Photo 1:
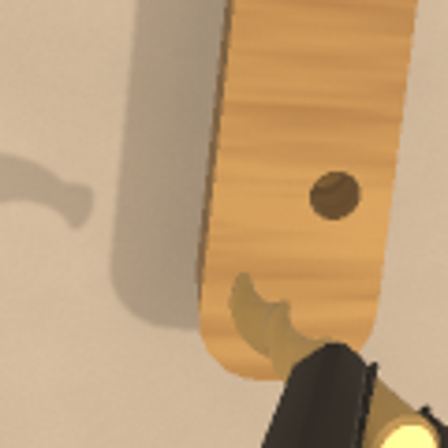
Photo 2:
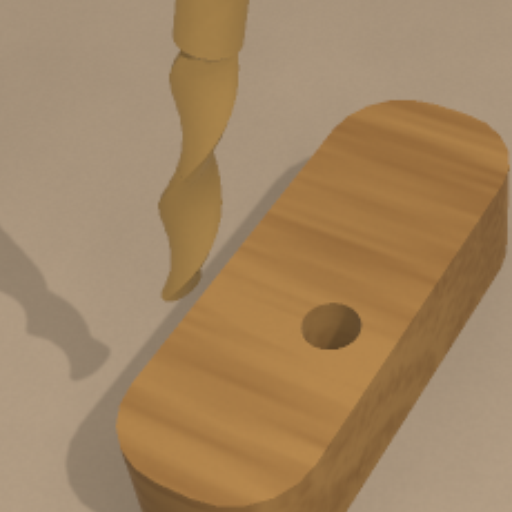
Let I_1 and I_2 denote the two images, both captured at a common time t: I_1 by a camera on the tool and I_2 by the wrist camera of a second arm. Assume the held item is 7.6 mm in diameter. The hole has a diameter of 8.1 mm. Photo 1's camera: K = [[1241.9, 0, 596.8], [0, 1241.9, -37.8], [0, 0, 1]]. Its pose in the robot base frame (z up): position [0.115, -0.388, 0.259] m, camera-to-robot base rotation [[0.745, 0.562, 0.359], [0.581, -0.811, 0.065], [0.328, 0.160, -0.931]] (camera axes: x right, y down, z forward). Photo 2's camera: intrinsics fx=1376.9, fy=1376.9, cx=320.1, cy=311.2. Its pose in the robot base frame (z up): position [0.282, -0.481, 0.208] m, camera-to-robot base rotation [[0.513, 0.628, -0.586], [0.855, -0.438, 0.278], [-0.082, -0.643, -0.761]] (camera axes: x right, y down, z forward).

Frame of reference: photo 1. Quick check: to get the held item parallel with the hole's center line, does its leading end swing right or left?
right
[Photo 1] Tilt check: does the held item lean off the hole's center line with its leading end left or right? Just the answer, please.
left
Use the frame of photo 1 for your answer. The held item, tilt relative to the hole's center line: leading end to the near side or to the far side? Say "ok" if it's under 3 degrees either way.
far side
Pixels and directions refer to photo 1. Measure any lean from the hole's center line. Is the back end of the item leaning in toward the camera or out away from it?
toward
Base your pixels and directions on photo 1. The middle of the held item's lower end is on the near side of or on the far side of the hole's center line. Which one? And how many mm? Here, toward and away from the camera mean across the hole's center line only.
5.9 mm to the far side
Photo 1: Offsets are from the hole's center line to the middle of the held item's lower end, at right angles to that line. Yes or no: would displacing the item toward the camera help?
Yes
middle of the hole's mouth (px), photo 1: [335, 195]
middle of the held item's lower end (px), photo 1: [242, 297]
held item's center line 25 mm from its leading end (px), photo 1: [290, 343]
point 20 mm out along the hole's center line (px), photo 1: [353, 241]
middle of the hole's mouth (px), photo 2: [331, 326]
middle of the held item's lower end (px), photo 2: [181, 283]
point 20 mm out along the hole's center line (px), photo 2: [318, 222]
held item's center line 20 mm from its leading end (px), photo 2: [194, 162]
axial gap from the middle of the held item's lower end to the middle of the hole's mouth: 13.3 mm
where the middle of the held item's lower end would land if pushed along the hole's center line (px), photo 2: [197, 350]
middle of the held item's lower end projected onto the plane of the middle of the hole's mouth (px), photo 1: [236, 262]
